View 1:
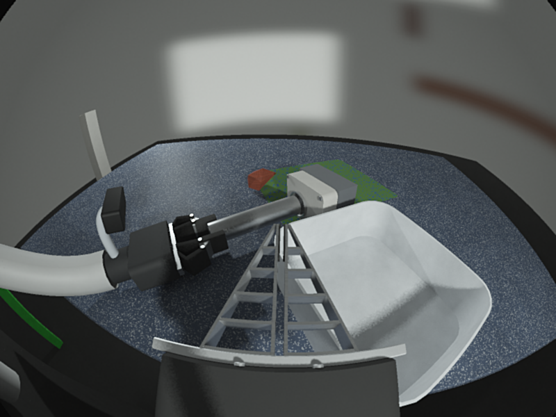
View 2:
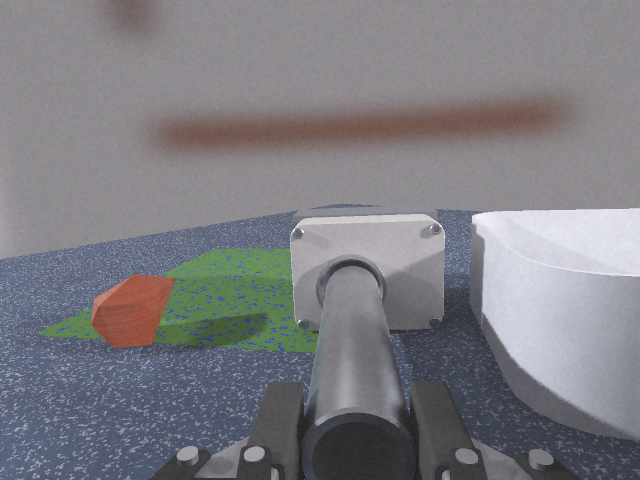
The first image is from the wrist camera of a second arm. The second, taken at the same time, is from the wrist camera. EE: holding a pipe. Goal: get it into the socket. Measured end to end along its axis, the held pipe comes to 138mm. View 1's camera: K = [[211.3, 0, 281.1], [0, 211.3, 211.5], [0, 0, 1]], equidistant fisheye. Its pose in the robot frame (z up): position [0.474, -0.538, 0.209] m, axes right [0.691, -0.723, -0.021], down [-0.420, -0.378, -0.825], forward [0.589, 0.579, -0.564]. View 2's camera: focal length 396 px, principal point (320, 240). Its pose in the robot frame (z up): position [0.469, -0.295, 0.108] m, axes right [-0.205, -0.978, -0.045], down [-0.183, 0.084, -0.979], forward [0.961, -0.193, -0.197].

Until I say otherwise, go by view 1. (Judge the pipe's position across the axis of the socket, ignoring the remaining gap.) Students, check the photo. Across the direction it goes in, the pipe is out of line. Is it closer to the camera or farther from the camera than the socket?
Closer
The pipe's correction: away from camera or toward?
Away from the camera.
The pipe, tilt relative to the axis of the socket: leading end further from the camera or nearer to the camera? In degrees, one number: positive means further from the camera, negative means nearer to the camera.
0.0
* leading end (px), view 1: (295, 205)
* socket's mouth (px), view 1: (296, 204)
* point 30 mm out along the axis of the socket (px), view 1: (280, 210)
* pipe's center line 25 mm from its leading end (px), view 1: (281, 209)
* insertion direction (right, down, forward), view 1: [0.86, -0.30, 0.41]
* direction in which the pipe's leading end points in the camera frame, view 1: [0.86, -0.30, 0.41]
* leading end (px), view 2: (352, 291)
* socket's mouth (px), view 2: (350, 290)
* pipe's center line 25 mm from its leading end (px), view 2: (352, 306)
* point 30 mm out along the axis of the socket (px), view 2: (351, 308)
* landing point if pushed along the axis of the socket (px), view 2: (352, 289)
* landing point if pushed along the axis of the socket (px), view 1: (297, 204)
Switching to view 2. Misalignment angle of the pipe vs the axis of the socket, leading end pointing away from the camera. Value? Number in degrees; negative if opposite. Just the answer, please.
0.0
